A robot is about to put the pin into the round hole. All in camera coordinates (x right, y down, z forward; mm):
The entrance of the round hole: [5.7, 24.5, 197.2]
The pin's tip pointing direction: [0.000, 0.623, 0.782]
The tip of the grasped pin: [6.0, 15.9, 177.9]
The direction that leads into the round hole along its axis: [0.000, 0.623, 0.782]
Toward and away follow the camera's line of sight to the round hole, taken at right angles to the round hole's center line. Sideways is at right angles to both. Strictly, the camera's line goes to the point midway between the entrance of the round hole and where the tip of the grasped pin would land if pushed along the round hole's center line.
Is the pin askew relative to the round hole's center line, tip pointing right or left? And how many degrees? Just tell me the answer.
0°
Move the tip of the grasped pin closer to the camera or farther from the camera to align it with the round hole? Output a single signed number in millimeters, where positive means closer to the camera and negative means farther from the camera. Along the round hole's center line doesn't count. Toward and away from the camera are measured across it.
-5
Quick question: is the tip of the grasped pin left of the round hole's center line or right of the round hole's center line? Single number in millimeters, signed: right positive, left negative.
+1
